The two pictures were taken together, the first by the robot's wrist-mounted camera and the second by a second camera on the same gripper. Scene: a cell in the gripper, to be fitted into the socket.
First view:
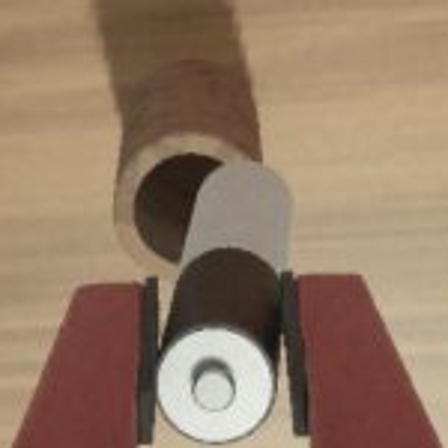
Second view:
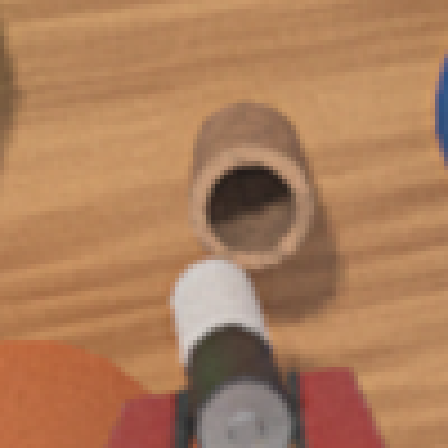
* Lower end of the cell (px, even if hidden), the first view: [245, 208]
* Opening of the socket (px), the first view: [190, 209]
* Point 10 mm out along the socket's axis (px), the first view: [189, 239]
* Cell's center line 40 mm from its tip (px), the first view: [218, 365]
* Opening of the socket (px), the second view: [250, 208]
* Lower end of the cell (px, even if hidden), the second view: [213, 298]
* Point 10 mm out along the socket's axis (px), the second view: [252, 228]
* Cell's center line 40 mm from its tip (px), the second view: [241, 414]
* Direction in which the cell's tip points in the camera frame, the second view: [-0.13, -0.04, 0.99]
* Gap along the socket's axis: 18.6 mm
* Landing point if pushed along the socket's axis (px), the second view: [214, 256]
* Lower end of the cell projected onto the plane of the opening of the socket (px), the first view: [241, 154]
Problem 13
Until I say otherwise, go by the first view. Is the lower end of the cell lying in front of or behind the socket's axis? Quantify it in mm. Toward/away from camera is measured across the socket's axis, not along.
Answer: In front, 6.1 mm
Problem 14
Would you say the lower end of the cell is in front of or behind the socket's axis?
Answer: In front
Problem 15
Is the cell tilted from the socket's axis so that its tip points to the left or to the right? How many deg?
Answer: Right, 4.7°
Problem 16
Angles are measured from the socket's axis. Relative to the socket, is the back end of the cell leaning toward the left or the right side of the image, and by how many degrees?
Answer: Toward the left side, 4.7 degrees
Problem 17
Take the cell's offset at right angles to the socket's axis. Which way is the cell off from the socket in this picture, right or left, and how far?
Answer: Right, 6.1 mm
